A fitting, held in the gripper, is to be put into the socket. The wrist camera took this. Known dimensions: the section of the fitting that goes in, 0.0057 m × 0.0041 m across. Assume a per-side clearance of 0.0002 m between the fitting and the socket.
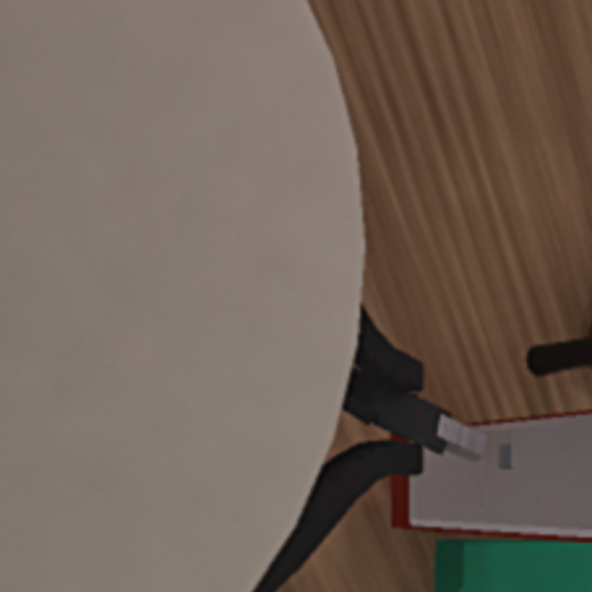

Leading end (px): (480, 449)
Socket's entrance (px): (505, 456)
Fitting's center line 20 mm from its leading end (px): (404, 414)
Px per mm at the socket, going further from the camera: 2.6
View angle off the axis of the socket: 51°
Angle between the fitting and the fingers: 52°
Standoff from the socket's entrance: 0.0064 m
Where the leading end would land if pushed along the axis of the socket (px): (502, 450)
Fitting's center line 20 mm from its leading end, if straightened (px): (405, 447)
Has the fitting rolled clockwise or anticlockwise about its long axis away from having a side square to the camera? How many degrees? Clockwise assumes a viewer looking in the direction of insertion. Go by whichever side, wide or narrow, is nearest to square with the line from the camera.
Hard to tell from this view: probably between 25° anticlockwise and 66° anticlockwise. I'd look again from closer, or from another side.
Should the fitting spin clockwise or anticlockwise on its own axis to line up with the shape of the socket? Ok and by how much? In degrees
Unclear from this view: somewhere between 34° clockwise and 7° anticlockwise. A closer look or another angle would help.
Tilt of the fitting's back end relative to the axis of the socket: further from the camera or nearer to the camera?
Further
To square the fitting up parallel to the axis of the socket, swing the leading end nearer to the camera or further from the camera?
Further
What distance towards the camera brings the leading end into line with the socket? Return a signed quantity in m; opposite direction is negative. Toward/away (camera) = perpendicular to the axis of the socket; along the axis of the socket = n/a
0.0012
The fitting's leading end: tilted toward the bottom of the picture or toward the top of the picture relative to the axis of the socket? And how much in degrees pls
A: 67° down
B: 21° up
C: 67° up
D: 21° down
D
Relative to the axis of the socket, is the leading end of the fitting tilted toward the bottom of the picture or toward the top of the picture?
Down
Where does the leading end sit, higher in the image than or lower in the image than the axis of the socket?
Higher
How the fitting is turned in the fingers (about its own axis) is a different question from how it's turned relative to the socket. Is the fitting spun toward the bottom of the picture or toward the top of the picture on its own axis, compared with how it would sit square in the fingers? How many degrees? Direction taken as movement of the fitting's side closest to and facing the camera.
Hard to tell from this view: probably between 58° up and 17° up. I'd look again from closer, or from another side.
